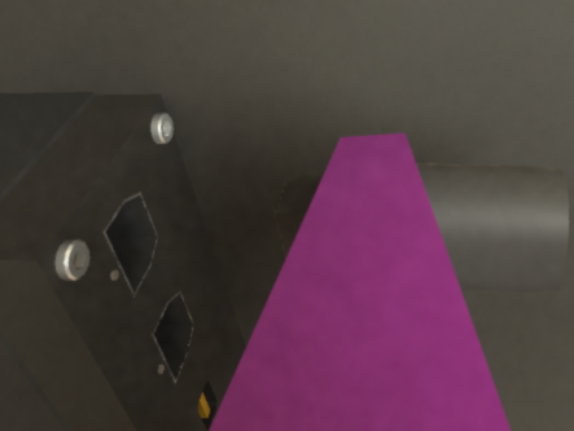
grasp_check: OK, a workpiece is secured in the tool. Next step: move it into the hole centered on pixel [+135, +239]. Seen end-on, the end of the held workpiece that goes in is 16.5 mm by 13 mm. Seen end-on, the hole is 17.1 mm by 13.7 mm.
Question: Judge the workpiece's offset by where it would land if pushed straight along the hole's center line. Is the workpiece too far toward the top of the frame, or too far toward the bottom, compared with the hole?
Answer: Too far toward the top
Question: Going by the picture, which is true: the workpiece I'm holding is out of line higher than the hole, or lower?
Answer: higher
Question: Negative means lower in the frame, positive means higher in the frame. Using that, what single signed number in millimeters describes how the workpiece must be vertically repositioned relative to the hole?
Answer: -4 mm
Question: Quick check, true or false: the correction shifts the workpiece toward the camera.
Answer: False
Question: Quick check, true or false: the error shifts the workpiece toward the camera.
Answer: True
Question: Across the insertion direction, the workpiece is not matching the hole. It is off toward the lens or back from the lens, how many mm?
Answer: Toward the lens, 12 mm.
